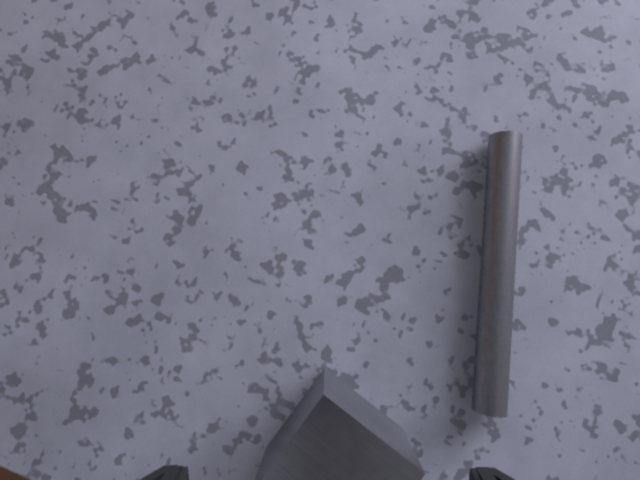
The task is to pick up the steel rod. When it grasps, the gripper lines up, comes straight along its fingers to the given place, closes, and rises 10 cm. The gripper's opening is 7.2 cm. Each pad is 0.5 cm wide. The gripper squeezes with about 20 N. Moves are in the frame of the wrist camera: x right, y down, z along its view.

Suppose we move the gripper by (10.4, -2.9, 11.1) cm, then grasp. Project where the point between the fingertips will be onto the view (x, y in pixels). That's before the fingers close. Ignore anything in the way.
(520, 299)

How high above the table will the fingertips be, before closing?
0.4 cm

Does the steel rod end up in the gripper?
Yes.

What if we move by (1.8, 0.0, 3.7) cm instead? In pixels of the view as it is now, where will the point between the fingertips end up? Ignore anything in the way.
(377, 413)

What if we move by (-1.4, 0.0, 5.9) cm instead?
(290, 390)

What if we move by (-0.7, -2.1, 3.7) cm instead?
(306, 353)

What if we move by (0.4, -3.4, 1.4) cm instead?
(341, 331)

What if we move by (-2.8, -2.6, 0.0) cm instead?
(218, 373)
